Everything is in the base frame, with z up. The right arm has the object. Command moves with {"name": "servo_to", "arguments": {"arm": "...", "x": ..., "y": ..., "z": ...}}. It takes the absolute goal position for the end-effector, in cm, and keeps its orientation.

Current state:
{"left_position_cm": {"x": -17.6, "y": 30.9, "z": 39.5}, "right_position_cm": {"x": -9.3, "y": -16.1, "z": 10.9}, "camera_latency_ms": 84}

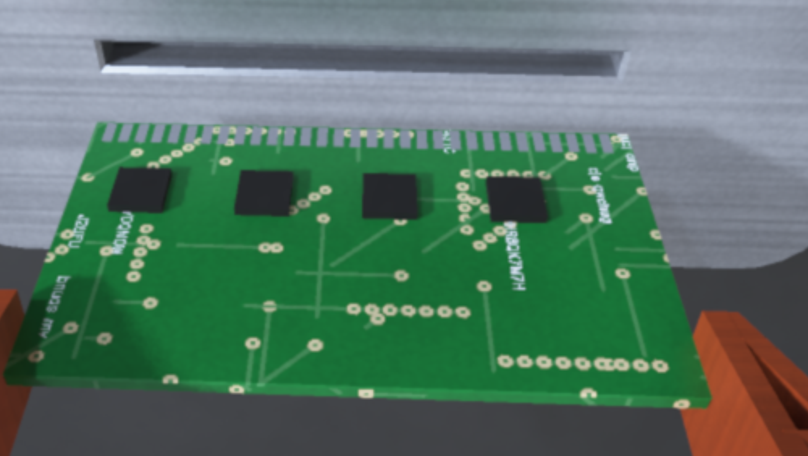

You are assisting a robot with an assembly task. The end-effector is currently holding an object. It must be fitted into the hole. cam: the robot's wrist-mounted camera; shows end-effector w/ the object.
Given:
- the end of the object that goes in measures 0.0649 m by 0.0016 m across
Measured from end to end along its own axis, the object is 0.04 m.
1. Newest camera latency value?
84 ms
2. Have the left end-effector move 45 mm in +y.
{"name": "servo_to", "arguments": {"arm": "left", "x": -17.6, "y": 35.4, "z": 39.5}}
